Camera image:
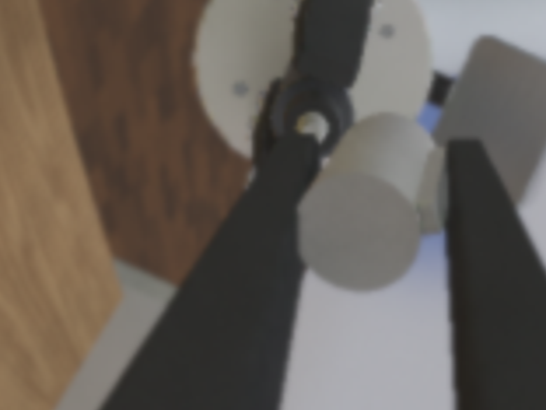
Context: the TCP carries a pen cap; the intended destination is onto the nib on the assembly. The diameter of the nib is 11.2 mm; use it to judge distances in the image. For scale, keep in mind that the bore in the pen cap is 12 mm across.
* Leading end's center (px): (388, 161)
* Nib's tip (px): (311, 134)
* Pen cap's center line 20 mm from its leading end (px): (370, 203)
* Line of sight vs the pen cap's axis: 18 deg
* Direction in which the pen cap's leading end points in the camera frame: [0.10, -0.25, 0.96]
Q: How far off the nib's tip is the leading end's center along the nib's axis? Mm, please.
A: Hard to tell from nearly end-on: roughly 13 to 28 mm. A look from the side would settle it.
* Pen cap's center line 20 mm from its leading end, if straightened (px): (399, 192)
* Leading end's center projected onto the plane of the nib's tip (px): (381, 143)
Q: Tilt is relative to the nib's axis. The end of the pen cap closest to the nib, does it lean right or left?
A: It leans right.
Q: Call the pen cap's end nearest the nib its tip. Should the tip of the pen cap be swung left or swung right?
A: It should be swung left.
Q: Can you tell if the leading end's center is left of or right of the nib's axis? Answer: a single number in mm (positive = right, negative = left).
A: +12
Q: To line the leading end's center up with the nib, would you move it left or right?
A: Left
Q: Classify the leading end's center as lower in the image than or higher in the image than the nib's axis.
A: Lower
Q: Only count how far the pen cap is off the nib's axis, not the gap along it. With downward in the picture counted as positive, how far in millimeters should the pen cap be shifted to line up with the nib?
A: -2 mm
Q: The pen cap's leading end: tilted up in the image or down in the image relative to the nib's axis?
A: Up
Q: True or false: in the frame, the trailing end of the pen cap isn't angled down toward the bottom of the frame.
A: False
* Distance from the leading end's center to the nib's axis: 12 mm
